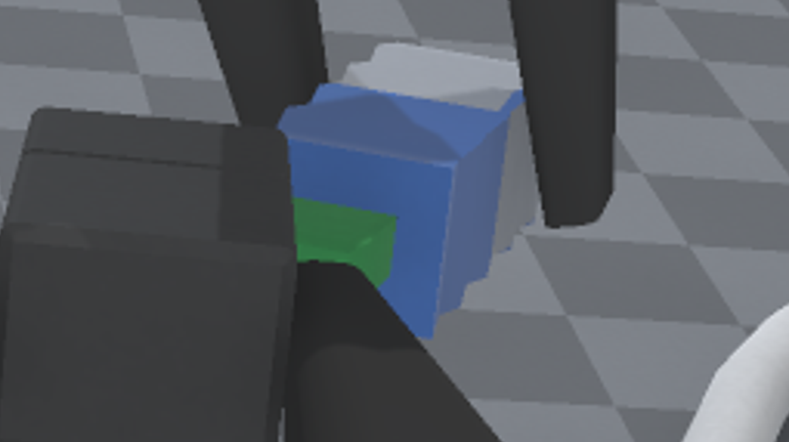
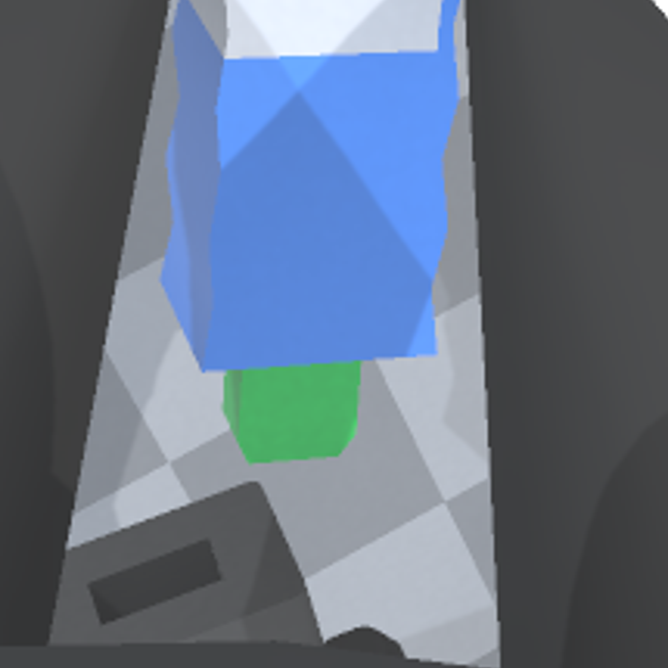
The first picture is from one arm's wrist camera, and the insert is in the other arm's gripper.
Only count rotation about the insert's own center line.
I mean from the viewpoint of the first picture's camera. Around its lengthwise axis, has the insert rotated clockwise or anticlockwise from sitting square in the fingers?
Clockwise
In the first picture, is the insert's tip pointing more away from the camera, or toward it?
Toward
